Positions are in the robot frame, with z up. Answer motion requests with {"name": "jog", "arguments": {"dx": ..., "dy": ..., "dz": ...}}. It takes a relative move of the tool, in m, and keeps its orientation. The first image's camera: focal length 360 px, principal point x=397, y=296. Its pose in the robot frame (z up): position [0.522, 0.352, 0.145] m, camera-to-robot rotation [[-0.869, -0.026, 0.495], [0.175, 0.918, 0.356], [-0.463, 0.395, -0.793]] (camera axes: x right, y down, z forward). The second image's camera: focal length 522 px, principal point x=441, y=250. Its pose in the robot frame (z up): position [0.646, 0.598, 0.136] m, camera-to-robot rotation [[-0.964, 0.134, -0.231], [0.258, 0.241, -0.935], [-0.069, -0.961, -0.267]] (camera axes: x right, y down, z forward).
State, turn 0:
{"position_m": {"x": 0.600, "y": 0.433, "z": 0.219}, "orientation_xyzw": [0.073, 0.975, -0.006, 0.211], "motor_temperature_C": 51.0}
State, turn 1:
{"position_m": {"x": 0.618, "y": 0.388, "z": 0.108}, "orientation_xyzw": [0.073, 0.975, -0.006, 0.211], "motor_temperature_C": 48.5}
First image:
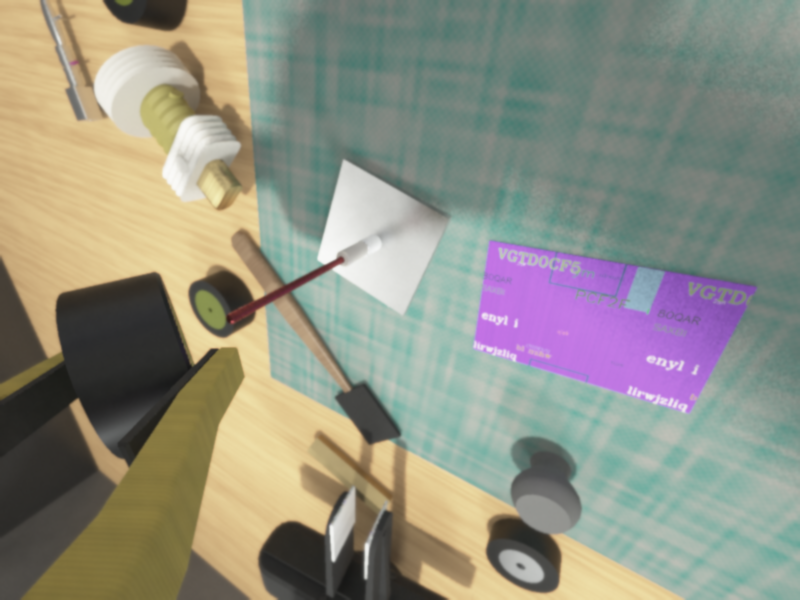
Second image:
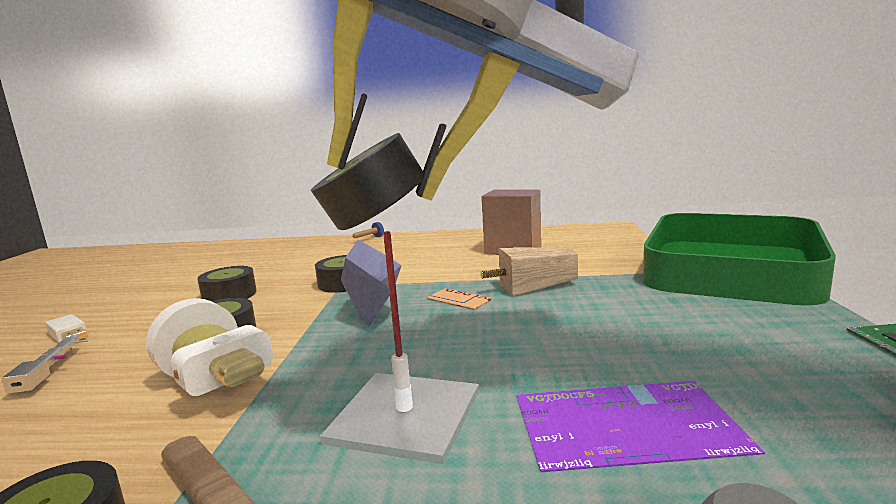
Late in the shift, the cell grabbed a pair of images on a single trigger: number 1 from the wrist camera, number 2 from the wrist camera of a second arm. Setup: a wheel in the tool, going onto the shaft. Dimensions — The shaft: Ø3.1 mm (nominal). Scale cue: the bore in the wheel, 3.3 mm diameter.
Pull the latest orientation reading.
[0.073, 0.975, -0.006, 0.211]
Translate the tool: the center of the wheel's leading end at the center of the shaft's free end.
{"name": "jog", "arguments": {"dx": -0.001, "dy": -0.001, "dz": -0.013}}
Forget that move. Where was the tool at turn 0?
{"x": 0.600, "y": 0.433, "z": 0.219}
